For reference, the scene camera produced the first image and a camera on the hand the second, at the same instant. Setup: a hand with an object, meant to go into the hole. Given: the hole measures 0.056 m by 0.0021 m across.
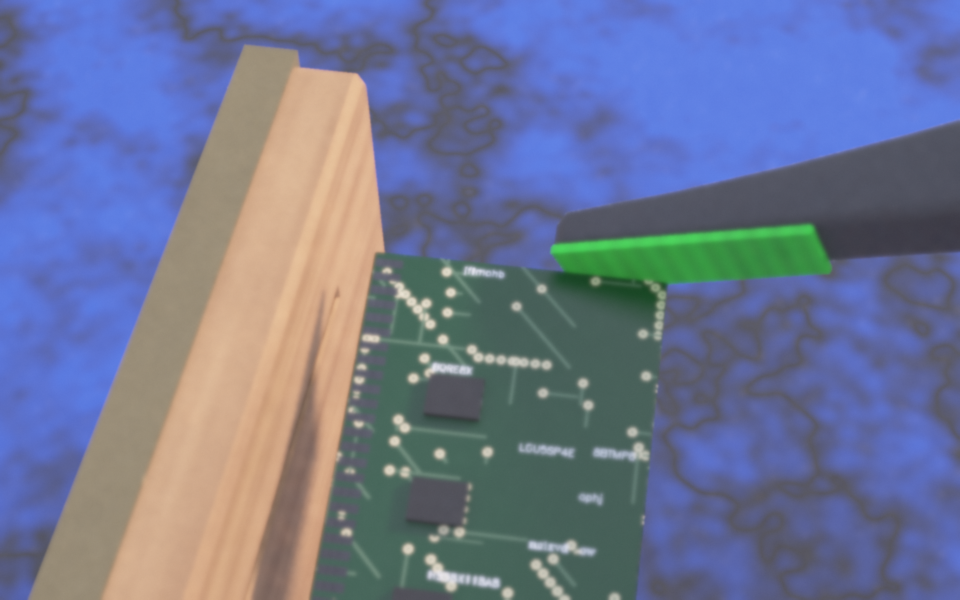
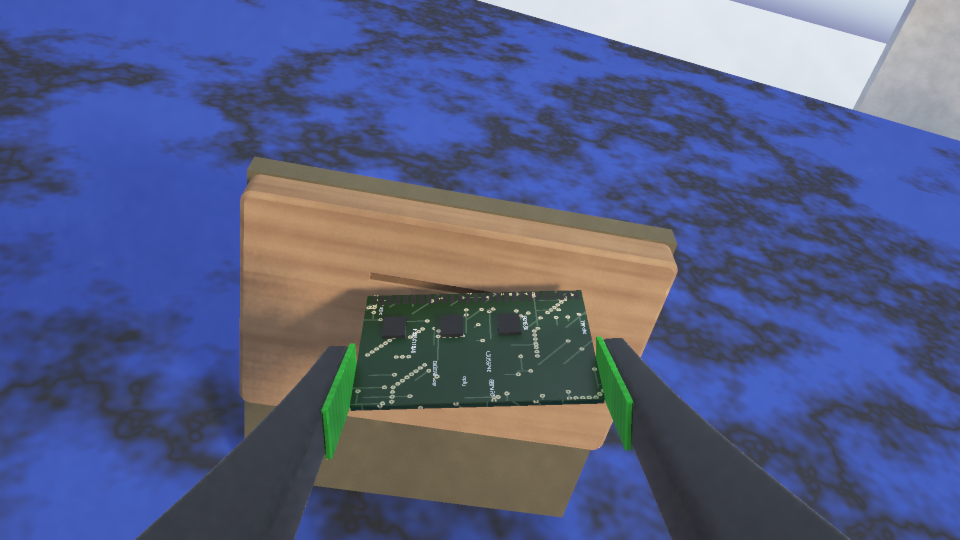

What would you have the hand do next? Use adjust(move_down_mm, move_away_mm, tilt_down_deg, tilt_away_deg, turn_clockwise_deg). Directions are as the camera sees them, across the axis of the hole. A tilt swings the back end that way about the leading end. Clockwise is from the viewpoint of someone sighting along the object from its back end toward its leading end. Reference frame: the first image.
adjust(2.4, 4.3, 1, -2, 12)
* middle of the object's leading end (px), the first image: (338, 449)
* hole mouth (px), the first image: (288, 461)
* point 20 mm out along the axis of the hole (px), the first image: (441, 483)
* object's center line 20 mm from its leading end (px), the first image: (497, 468)
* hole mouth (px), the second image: (472, 293)
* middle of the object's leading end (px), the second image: (474, 294)
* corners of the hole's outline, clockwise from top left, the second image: (371, 274), (571, 306), (569, 311), (370, 280)
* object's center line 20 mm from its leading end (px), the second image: (476, 347)
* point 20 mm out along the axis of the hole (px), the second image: (471, 341)
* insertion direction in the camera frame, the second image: [0.00, -0.58, 0.82]
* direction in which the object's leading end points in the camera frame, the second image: [-0.02, -0.60, 0.80]
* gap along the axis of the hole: 7.1 mm
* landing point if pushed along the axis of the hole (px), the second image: (475, 278)
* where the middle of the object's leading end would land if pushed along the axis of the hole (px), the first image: (282, 441)
